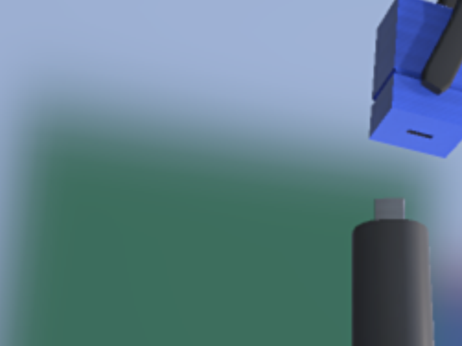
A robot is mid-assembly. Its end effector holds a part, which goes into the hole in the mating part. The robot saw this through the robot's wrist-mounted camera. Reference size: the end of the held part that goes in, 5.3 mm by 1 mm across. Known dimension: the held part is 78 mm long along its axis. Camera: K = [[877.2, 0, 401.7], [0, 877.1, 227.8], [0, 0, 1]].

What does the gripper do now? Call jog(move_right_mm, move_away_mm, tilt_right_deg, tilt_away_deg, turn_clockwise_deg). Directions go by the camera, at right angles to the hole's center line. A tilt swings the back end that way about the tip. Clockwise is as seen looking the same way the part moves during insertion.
jog(5.2, 16.2, -4, 5, 22)

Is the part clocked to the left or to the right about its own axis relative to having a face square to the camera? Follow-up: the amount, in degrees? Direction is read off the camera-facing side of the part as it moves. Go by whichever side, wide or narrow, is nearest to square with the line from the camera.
Can't tell exactly from this view: somewhere between 20° left and 9° right. I'd look again from closer, or from another side.

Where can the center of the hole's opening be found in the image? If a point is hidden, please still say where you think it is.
(419, 134)

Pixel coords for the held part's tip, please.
(389, 199)

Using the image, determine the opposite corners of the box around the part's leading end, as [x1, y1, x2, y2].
[374, 197, 404, 201]

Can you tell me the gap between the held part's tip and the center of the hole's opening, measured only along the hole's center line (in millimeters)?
24 mm

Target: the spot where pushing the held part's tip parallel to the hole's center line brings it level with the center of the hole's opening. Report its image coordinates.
(395, 86)

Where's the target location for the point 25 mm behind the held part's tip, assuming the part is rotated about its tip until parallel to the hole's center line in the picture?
(381, 335)

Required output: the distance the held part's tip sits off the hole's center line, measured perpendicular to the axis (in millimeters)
17 mm
